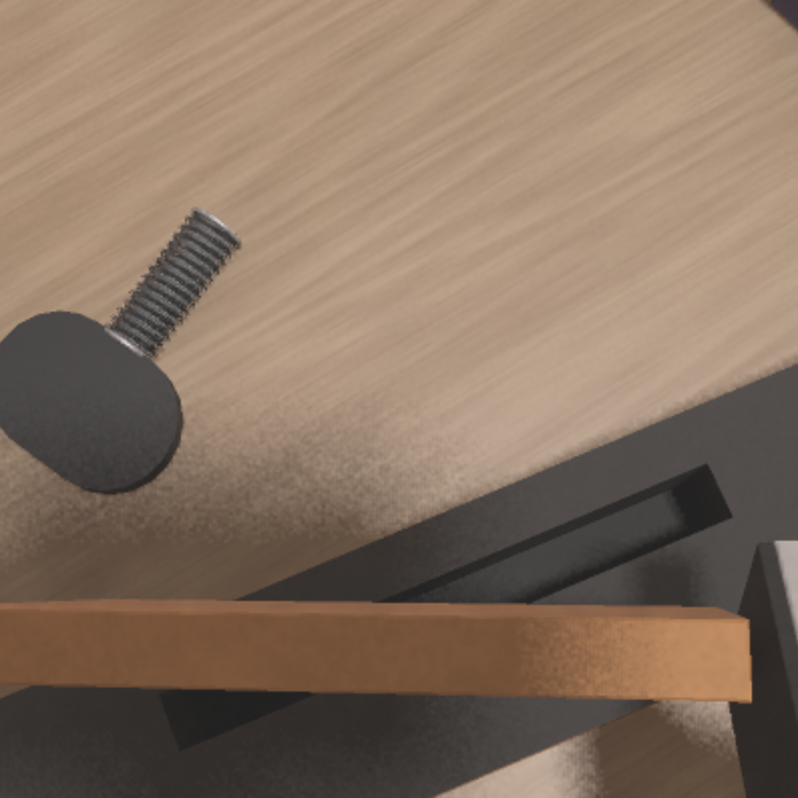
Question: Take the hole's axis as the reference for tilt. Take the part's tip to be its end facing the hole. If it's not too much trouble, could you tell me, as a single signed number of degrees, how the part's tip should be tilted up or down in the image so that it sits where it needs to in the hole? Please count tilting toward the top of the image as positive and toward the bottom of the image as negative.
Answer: -4°

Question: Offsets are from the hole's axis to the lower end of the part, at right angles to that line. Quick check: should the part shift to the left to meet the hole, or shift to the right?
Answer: It should shift to the right.

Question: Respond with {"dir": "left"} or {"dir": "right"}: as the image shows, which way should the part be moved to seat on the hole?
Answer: {"dir": "right"}

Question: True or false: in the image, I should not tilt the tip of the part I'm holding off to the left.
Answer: False

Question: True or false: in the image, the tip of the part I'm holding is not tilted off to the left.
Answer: True

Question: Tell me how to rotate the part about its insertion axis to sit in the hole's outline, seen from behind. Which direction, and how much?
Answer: Counterclockwise, 23 degrees

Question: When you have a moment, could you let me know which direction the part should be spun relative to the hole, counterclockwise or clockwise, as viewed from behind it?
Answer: Counterclockwise

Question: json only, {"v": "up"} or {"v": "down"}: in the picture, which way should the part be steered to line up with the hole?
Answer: {"v": "up"}

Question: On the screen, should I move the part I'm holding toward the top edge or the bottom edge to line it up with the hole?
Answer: top

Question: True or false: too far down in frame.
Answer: True
